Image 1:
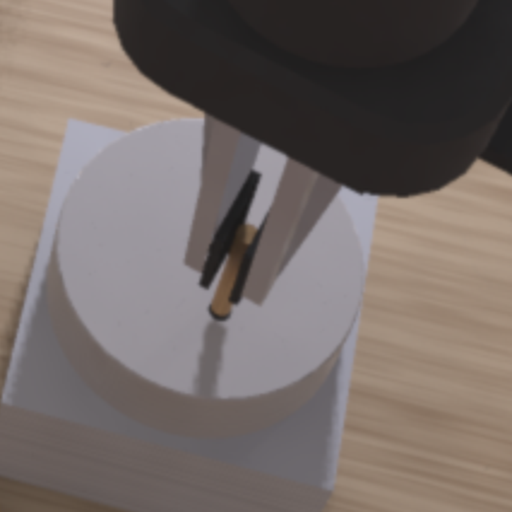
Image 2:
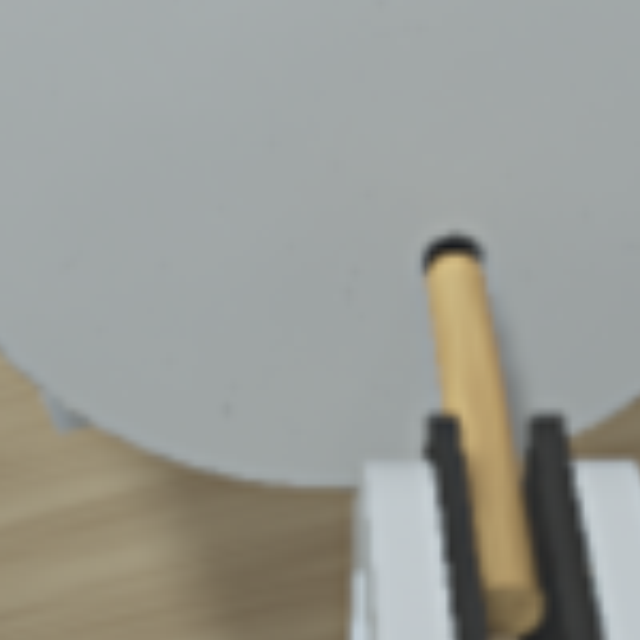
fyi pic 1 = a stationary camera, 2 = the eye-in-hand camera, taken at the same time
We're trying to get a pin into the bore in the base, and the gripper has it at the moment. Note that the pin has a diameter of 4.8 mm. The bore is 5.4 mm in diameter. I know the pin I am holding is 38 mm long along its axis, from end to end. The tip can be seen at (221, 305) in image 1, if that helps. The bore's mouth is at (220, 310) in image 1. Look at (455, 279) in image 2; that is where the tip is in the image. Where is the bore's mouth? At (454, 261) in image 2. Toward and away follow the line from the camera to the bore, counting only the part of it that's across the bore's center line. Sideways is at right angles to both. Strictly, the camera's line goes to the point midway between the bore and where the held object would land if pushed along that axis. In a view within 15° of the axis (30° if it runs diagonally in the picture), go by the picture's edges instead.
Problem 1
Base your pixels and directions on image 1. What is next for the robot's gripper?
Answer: It's lined up and straight, so guide it straight in.
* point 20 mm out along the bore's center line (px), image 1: (234, 273)
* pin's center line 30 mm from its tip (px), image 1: (242, 249)
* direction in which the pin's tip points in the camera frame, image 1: [0.00, 0.56, 0.83]
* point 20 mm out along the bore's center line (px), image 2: (478, 417)
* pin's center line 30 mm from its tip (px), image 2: (493, 532)
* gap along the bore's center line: 3 mm
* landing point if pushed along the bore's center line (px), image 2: (452, 262)
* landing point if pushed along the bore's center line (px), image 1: (219, 310)
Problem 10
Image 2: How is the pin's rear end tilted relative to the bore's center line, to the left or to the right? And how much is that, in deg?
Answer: 0°
